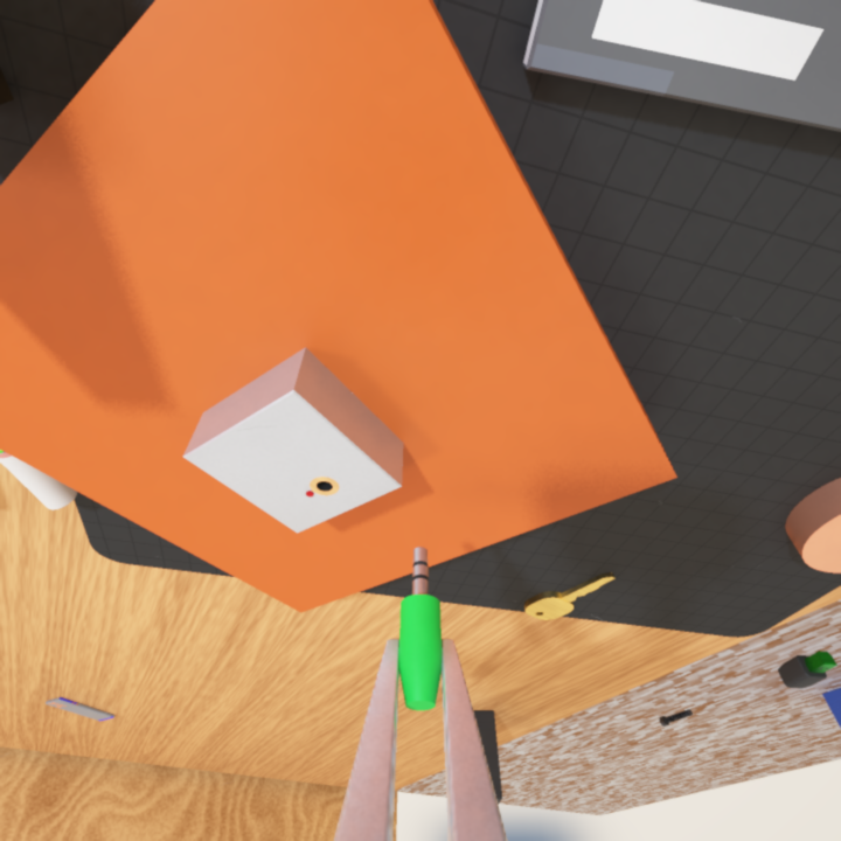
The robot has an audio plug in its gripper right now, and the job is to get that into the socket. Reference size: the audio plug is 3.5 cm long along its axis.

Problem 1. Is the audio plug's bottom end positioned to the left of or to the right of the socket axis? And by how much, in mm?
24 mm right

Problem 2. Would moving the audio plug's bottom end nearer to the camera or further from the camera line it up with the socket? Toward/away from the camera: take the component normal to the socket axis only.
nearer

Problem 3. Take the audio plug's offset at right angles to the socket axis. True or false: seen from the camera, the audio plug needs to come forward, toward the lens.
True

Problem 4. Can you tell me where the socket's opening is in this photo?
[324, 486]

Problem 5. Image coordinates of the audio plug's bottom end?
[420, 549]

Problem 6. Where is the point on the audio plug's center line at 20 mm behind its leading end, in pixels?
[420, 630]

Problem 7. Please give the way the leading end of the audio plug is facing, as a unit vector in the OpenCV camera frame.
[0.00, -0.69, 0.73]

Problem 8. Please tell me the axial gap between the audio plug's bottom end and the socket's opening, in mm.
11

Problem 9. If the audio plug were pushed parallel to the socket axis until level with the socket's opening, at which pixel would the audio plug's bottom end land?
[420, 513]
